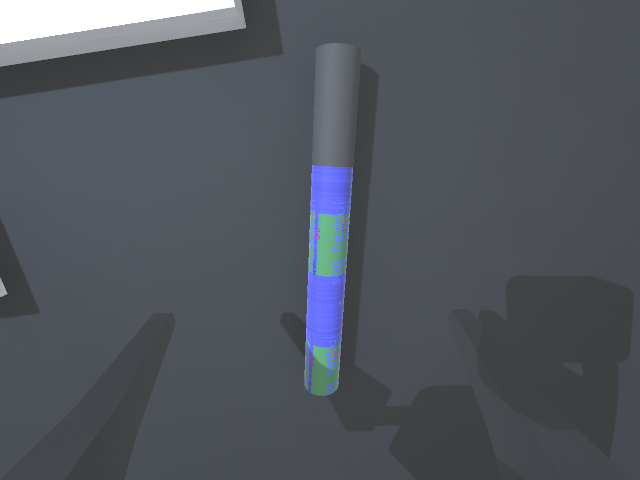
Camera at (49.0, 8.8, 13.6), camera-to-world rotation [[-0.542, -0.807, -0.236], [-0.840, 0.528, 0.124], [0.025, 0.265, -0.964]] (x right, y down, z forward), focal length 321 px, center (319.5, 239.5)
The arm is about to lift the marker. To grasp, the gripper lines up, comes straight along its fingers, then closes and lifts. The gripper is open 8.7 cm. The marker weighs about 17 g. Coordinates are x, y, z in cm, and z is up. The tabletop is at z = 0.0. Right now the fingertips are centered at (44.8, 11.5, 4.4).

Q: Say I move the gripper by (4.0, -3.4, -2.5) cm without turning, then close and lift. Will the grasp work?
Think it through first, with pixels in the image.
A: Open fingertips: (206, 145) and (455, 145)
Their height above the table: 2.0 cm
Way in: clear.
Between the pads: nothing. They close 0.3 cm short of it.
Answer: No

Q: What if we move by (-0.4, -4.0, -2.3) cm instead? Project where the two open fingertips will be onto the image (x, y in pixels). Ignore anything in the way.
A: (290, 239) and (523, 237)

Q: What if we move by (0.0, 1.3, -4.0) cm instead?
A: (187, 287) and (385, 284)

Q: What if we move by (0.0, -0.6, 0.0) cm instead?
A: (188, 308) and (464, 304)

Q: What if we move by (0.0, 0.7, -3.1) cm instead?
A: (192, 287) and (404, 284)

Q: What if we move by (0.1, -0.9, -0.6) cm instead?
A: (203, 291) and (465, 288)

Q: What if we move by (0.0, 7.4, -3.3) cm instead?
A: (72, 364) and (270, 360)
